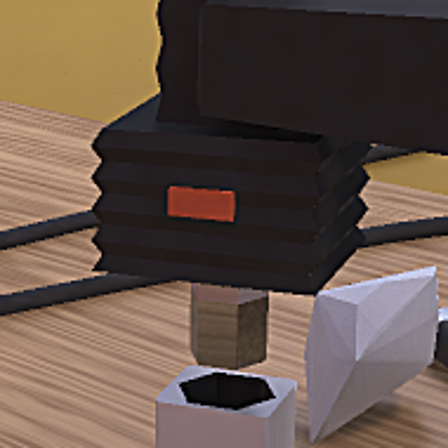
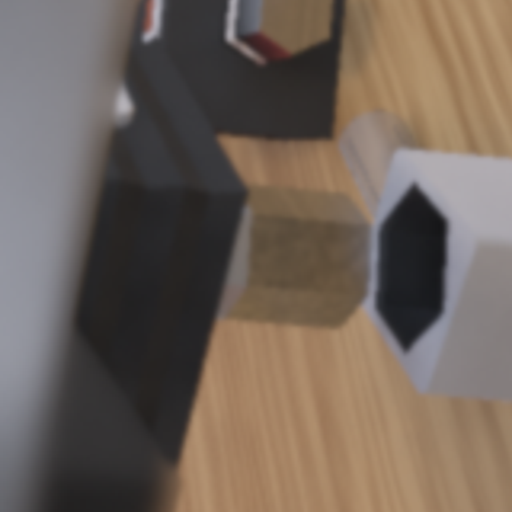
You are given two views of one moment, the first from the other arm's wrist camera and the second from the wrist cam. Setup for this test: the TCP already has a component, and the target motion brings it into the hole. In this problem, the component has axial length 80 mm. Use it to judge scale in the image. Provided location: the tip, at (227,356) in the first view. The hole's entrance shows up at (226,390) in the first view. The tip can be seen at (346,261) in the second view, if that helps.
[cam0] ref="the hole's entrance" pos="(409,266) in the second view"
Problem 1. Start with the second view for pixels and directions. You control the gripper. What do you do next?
It's lined up and straight, so push it straight in.
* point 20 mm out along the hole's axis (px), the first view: (229,280)
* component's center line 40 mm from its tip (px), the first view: (233,125)
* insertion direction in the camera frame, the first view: [0.07, 0.91, 0.40]
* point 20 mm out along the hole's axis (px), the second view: (209,248)
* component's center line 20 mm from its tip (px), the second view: (146,243)
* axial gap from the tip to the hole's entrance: 6.3 mm
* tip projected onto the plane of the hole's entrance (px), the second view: (409,266)
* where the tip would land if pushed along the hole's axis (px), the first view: (226,390)
